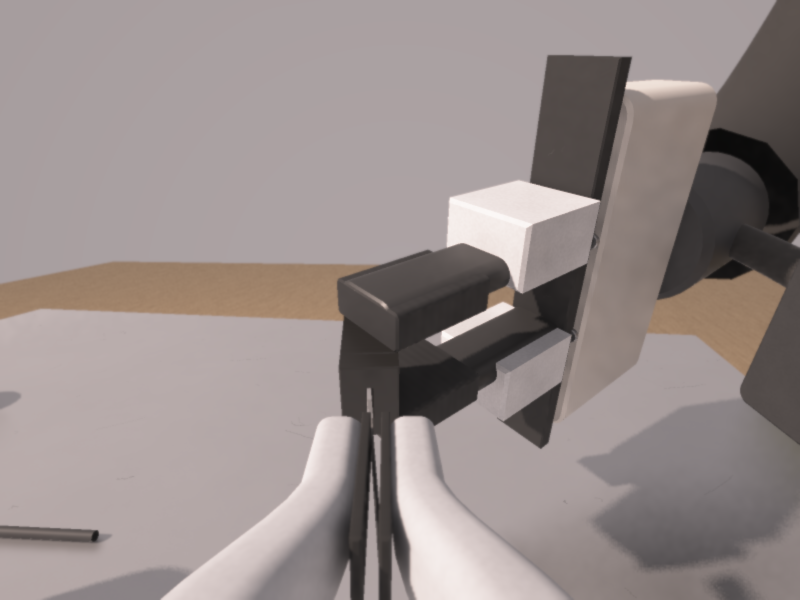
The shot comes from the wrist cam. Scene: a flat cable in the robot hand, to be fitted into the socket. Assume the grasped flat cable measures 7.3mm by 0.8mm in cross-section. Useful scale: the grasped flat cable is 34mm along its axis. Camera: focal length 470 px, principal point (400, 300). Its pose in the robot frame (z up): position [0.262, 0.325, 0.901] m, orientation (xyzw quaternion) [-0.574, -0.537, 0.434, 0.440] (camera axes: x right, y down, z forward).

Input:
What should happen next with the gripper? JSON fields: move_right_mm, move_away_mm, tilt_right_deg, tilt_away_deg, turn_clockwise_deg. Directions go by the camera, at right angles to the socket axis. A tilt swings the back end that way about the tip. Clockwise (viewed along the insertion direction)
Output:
{"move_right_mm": 0.2, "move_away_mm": 4.9, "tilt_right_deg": -3, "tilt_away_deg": 7, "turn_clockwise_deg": 0}
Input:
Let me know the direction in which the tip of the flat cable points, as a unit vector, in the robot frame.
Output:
[-0.99, -0.05, 0.14]
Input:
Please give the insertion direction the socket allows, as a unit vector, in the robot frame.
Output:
[-0.97, 0.00, 0.26]
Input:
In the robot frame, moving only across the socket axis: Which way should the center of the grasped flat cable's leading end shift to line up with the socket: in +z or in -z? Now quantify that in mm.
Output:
-z, 4.8 mm
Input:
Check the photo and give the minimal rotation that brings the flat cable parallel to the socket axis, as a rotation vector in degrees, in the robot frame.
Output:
[-1, 7, -3]
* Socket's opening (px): (370, 403)
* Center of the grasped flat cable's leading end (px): (369, 403)
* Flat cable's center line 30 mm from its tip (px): (377, 521)
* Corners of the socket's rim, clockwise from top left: (366, 389), (372, 389), (373, 416), (367, 417)
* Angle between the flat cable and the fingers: 9°
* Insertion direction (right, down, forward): [-0.05, -0.48, 0.88]
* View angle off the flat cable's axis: 34°
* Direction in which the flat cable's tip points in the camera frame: [-0.10, -0.36, 0.93]
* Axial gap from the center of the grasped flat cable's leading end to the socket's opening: 5.7 mm
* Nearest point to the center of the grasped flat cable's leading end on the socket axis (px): (369, 422)
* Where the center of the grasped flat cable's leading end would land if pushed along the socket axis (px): (369, 385)
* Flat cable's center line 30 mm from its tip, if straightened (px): (368, 539)
